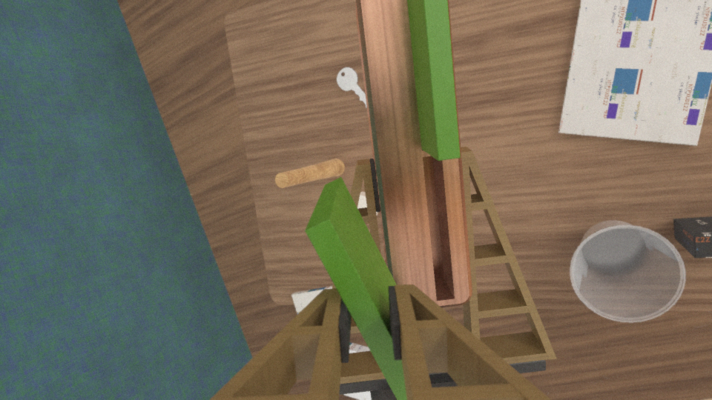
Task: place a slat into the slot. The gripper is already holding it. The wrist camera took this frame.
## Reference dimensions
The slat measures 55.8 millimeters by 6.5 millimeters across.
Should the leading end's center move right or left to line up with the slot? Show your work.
Leading end at [368, 248], slot at [439, 230]
Gap along the axis ≈ 6.0 mm
Pushed straight in, it lands at [367, 243]
Its miss has a component of 71.8 px left
Scale that way ≈ 2.67 px/mm
Offset = 71.8 / 2.67 = 26.9 mm
Final answer: Right
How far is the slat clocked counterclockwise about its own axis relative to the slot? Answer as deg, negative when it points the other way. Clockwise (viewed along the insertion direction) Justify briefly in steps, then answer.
Across its leading end, its midline runs from [360, 252] to [376, 244]
Matched to the slot, that would run from [359, 249] to [376, 247]
So it's rolled about 19° counterclockwise
Final answer: 19
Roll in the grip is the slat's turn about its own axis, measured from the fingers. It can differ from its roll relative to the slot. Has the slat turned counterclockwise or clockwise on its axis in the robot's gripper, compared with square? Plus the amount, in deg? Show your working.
Across its leading end, its midline runs from [360, 252] to [376, 244]
Square in the fingers, that would run from [359, 248] to [377, 247]
So it's rolled about 23° counterclockwise
Final answer: Counterclockwise, 23°
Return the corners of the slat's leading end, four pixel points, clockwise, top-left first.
[324, 184], [341, 176], [408, 307], [393, 314]
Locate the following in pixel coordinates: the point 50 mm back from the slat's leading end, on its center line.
[369, 314]
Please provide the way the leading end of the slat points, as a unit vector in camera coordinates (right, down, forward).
[0.00, -0.23, 0.97]
